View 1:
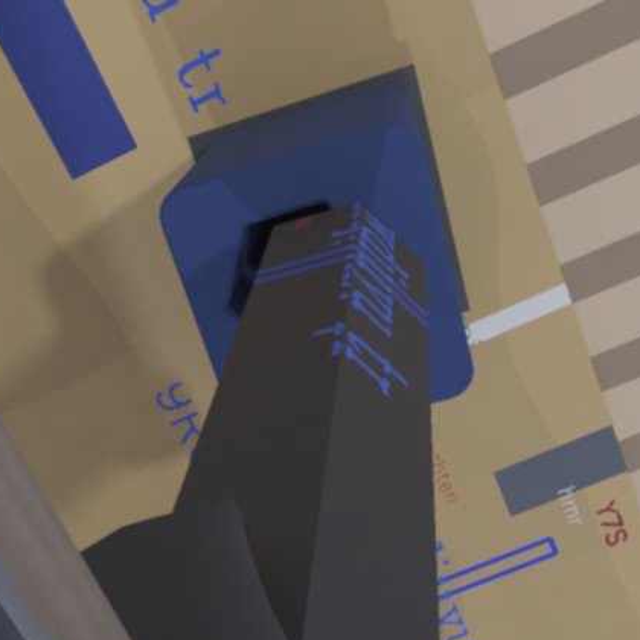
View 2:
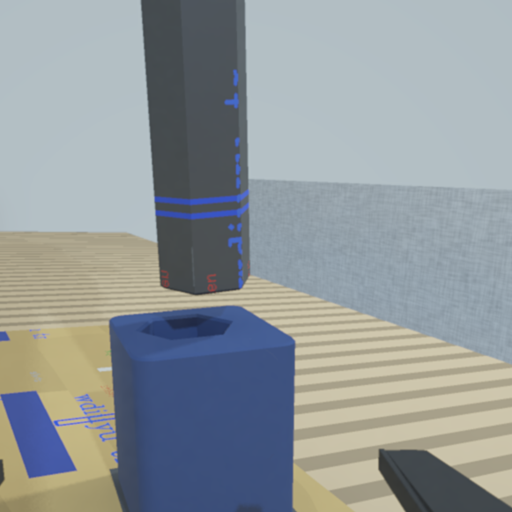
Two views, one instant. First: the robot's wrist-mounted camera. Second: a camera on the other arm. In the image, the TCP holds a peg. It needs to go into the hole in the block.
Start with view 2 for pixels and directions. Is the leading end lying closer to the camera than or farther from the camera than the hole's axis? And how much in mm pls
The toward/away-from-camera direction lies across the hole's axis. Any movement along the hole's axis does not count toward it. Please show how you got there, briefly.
View 2: leading end at (206, 283), hole at (185, 325)
View 1: leading end at (339, 285), hole at (304, 285)
Let g be the gap along the axis, d the offset away from view 2's camera, and s the offset to the right in view 2
s ≈ 7.8 mm
In view 2 it looks 14.9 mm out along the axis: 0.97 g + 0.26 d = 14.9
In view 1 it looks -1.5 mm out along the axis: 0.27 g - 0.93 d - 0.23 s = -1.5
Solving: g = 14.3 mm, d = 3.8 mm
=> farther, 3.8 mm
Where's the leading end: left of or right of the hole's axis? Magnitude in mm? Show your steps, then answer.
Leading end at (206, 283), hole at (185, 325)
Gap along the axis ≈ 14.5 mm
Pushed straight in, it lands at (207, 322)
Its miss has a component of 21.8 px right
Scale that way ≈ 2.78 px/mm
Offset = 21.8 / 2.78 = 7.8 mm
=> right, 7.8 mm
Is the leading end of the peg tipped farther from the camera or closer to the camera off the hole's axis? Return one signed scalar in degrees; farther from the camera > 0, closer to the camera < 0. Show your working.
If it were straight, the peg would be seen about 79° from end-on
It's seen about 75° from end-on
Its back end leans 79 - 75 = 4° closer to the camera, so its leading end points farther from the camera
=> 4
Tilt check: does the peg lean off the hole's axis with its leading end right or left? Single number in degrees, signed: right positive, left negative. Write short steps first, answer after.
Leading end at (206, 283)
50 mm back along its center line: (199, 137)
If it were straight, that would be at (203, 136)
The difference has a component of 3.4 px left
At about 3.0 px/mm, that's 3.4 / 3.0 = 1.1 mm
Its back end leans asin(1.1 / 50) = 1° that way, so its leading end points right
=> 1
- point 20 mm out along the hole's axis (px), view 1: (297, 314)
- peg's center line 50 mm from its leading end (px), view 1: (321, 401)
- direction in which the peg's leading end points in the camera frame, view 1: [0.07, -0.56, 0.82]
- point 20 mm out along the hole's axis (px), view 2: (183, 270)
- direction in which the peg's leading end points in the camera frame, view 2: [0.04, 0.95, 0.32]
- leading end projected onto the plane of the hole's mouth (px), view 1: (342, 266)
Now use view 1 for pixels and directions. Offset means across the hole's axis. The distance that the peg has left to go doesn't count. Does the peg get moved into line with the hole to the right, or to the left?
left
